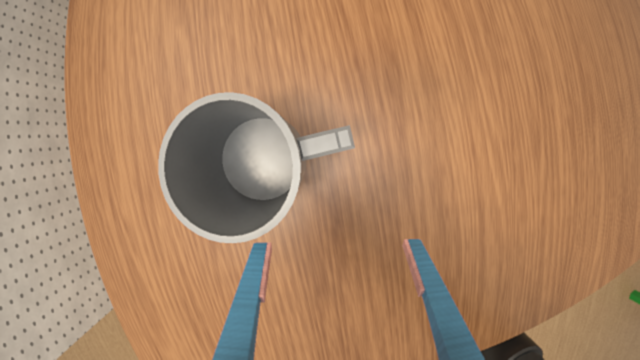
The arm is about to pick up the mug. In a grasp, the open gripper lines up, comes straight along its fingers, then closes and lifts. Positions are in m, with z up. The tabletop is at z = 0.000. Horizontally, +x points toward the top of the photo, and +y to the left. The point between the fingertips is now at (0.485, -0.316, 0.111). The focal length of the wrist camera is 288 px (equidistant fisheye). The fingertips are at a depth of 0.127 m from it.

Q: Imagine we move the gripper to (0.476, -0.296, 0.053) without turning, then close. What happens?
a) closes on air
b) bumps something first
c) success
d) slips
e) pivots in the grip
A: a

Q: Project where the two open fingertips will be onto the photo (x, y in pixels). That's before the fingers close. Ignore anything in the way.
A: (255, 228) and (347, 227)

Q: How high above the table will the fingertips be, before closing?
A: 0.053 m

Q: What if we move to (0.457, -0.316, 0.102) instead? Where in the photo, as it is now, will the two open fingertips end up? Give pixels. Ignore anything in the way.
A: (277, 290) and (393, 287)

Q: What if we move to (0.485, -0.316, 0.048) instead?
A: (285, 213) and (375, 211)

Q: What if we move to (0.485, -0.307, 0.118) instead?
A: (248, 250) and (387, 248)

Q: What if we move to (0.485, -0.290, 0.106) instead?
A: (220, 240) and (345, 240)
